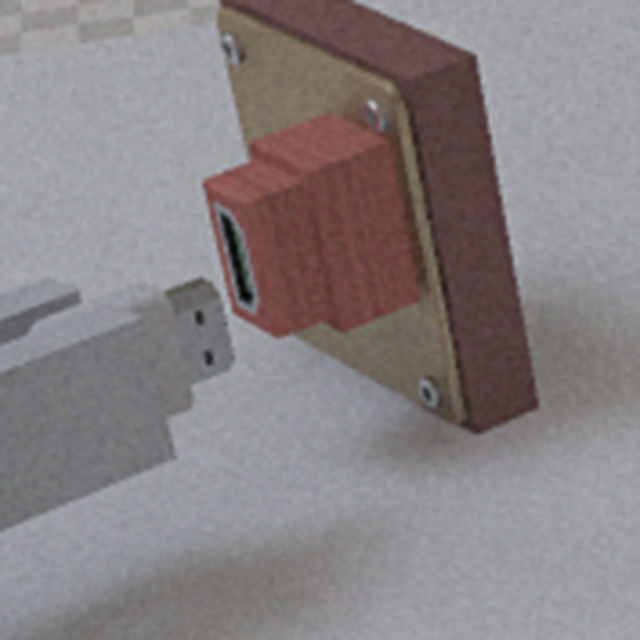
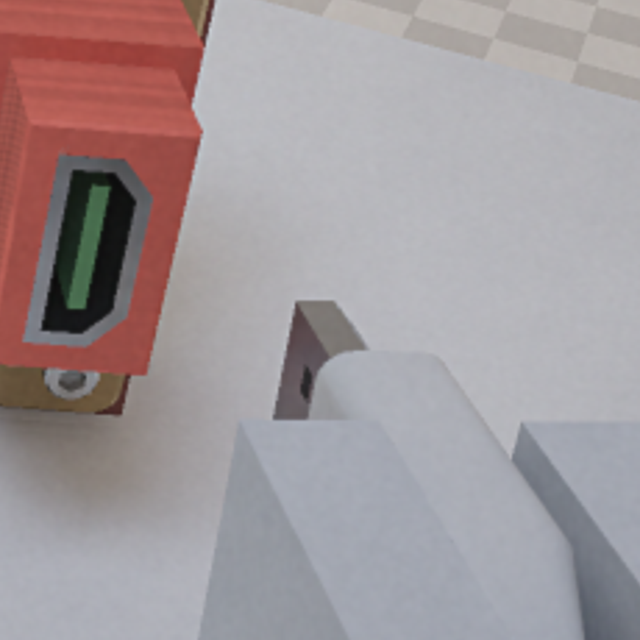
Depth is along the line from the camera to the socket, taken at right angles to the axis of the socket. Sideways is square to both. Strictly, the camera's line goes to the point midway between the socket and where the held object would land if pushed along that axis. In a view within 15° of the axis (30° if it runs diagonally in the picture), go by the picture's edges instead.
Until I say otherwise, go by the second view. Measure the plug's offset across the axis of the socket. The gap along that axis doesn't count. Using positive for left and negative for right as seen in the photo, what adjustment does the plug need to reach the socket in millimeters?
+11.3 mm
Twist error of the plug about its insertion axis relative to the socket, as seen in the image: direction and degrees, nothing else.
counterclockwise 3°
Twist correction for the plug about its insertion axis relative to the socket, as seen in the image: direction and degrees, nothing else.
clockwise 3°
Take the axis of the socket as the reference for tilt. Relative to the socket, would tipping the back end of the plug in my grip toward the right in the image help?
No
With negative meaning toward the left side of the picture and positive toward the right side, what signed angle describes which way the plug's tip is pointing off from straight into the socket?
-4°
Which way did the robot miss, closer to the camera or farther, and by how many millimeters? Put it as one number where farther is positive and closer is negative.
+7.8 mm
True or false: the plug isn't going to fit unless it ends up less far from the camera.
True
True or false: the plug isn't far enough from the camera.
False
